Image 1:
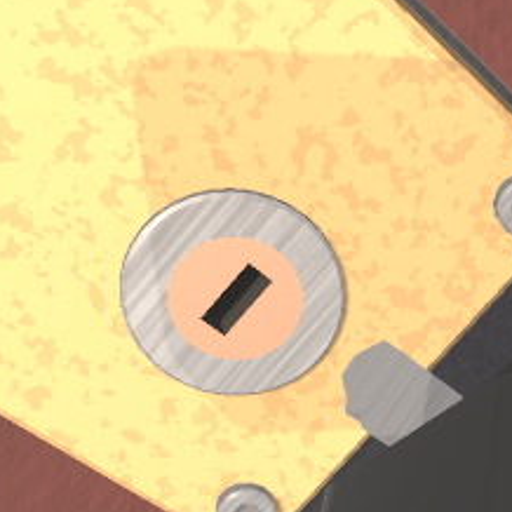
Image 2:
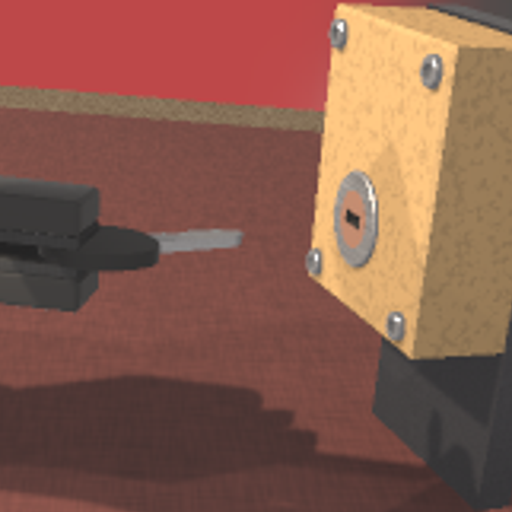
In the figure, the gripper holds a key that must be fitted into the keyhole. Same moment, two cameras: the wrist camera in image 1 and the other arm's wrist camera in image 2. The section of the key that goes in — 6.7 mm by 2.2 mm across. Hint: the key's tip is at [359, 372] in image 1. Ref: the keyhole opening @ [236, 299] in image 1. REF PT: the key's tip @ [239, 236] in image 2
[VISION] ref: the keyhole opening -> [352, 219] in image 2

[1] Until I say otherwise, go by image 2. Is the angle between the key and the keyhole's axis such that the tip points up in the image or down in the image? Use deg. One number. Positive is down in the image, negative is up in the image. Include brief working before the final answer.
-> Tip at [239, 236]
30 mm back along its center line: [111, 246]
If it were straight, that would be at [98, 239]
The difference has a component of 7.4 px down in the image
At about 5.21 px/mm, that's 7.4 / 5.21 = 1.4 mm
Its rear end leans asin(1.4 / 30) = 3° that way, so its tip points up in the image
Answer: -3

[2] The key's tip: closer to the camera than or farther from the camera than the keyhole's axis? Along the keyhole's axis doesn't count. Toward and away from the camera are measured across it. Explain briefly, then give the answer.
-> Image 2: tip at [239, 236], keyhole at [352, 219]
Image 1: tip at [359, 372], keyhole at [236, 299]
Let g be the gap along the axis, d the offset away from image 2's camera, and s the offset downward in image 2
s ≈ 3.2 mm
In image 2 it looks 23.6 mm out along the axis: 0.9 g + 0.43 d = 23.6
In image 1 it looks 7.6 mm across the axis (right is positive): -0.59 d + 0.81 s = 7.6
Solving: g = 30.3 mm, d = -8.5 mm
Answer: closer

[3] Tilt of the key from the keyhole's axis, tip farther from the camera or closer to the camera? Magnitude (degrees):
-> farther, 13 degrees

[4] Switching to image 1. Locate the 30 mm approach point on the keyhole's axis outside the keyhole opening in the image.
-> [279, 448]

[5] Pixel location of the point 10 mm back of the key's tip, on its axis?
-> [400, 407]

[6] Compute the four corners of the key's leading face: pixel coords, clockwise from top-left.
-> [355, 354], [377, 369], [363, 390], [341, 375]

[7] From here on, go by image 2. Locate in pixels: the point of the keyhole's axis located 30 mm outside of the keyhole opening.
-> [226, 221]

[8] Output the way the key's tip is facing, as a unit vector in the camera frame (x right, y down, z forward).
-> [0.81, -0.20, 0.56]

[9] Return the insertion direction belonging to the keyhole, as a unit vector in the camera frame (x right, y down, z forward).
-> [0.92, -0.11, 0.38]

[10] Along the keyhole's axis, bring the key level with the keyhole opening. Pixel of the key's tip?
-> [369, 233]

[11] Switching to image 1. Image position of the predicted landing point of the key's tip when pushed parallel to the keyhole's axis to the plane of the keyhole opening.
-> [302, 234]

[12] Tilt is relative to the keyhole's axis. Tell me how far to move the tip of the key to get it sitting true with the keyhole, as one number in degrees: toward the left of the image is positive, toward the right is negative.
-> -10°

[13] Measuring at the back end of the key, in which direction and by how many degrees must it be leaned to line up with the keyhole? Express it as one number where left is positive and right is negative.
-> +10°
